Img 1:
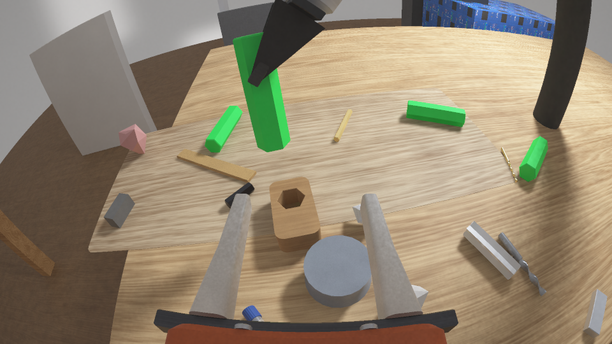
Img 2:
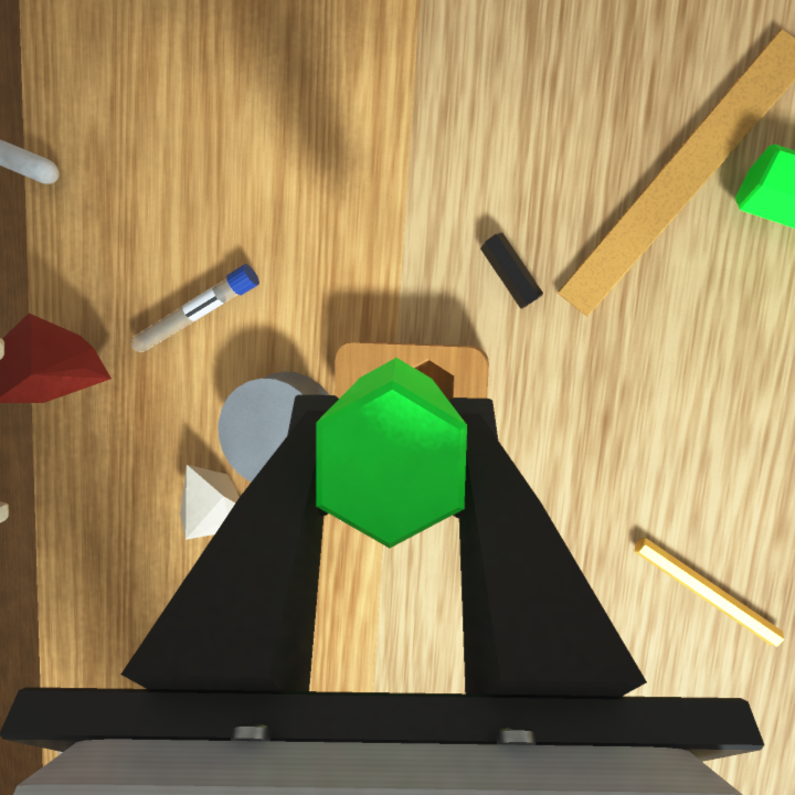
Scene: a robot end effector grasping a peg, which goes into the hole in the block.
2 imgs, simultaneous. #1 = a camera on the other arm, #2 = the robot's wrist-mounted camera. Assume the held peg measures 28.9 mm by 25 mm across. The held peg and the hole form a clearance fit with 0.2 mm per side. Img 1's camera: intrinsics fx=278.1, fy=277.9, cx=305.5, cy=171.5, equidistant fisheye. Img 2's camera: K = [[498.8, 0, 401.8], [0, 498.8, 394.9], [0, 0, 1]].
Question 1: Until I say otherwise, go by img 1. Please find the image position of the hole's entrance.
(290, 198)

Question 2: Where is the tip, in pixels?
(274, 145)

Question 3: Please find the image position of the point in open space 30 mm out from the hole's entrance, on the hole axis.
(286, 177)

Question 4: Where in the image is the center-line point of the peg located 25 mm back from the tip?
(268, 118)

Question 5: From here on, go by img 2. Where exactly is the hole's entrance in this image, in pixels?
(427, 389)

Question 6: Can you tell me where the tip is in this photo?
(395, 398)

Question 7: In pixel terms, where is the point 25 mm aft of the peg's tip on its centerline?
(395, 408)

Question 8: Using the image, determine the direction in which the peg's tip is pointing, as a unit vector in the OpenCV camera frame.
[0.00, -0.12, 0.99]

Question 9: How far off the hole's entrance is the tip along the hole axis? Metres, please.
0.071 m

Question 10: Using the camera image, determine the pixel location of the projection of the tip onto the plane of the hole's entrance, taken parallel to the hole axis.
(427, 379)

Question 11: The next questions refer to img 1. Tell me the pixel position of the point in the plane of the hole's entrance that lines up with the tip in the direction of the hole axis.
(286, 199)

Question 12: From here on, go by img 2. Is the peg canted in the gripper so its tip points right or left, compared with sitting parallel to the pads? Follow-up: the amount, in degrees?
0.0°

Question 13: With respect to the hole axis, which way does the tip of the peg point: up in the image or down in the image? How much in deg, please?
0.6° down

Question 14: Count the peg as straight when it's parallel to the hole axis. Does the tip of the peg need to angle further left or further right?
Further right

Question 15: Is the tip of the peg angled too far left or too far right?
Too far left

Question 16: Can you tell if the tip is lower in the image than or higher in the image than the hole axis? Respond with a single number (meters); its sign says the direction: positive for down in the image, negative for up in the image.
-0.005

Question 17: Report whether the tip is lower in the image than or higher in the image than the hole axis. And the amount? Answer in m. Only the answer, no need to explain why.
0.005 m higher

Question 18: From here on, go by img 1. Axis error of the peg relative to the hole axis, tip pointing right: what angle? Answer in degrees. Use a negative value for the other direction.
0.7

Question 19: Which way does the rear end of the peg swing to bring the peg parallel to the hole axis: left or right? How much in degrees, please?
0.7° right
